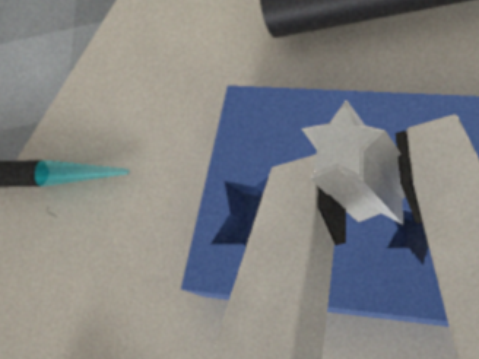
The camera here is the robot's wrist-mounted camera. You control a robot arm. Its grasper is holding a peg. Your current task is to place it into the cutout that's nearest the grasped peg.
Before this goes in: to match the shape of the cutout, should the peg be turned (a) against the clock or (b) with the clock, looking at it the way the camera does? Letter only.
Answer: b
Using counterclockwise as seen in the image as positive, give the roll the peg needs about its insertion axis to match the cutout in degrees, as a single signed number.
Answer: -20
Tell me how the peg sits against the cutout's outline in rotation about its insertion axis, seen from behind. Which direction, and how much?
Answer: Counterclockwise, 20 degrees
